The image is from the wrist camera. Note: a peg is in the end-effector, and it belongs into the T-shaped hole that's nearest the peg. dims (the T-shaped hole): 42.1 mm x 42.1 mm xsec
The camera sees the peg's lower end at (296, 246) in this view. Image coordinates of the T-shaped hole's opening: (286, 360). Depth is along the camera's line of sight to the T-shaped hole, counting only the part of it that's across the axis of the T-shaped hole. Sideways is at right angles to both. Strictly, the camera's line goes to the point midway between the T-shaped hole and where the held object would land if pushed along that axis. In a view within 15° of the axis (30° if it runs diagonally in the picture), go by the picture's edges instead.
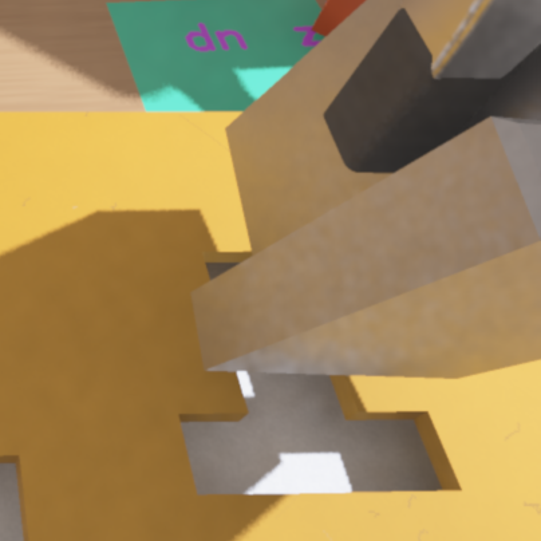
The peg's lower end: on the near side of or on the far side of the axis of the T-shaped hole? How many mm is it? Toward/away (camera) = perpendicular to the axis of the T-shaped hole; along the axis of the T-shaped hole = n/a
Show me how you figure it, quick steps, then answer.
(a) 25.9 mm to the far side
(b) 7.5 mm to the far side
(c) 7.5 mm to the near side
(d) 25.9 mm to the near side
Bottom at (296, 246), T-shaped hole at (286, 360)
Gap along the axis ≈ 16.2 mm
Pushed straight in, it lands at (258, 289)
Its miss has a component of 35.1 px to the far side
Scale that way ≈ 4.66 px/mm
Offset = 35.1 / 4.66 = 7.5 mm
Answer: b

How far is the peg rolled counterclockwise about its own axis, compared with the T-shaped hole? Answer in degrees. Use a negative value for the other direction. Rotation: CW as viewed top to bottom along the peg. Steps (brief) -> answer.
Across its bottom, its midline runs from (270, 140) to (326, 368)
Matched to the T-shaped hole, that would run from (269, 140) to (327, 368)
So it's rolled about 1° clockwise
Answer: -1

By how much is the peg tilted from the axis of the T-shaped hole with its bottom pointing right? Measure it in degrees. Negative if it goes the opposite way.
-12

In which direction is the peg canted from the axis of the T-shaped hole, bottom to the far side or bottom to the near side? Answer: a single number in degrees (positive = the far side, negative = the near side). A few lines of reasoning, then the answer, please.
If it were straight, the peg would be seen about 40° from end-on
It's seen about 39° from end-on
Its top leans 40 - 39 = 1° to the near side, so its bottom points to the far side
Answer: +1

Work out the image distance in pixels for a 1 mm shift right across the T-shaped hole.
6.7
